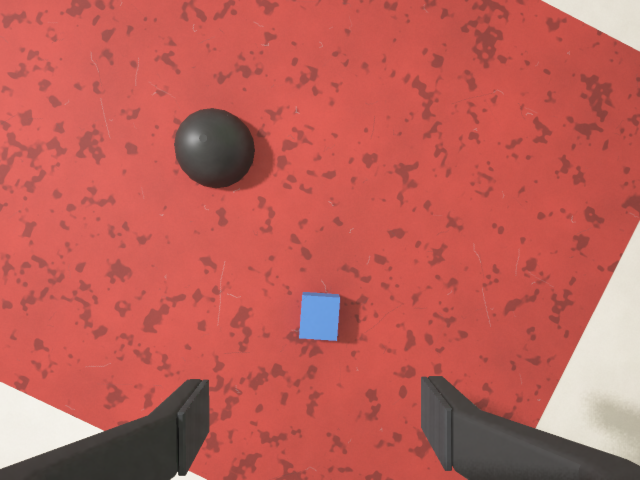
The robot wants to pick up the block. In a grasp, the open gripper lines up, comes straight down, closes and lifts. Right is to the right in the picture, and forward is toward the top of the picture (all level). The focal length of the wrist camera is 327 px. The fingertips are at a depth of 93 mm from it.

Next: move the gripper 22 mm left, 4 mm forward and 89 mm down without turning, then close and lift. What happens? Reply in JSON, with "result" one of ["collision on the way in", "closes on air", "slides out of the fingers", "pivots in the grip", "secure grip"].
{"result": "collision on the way in"}
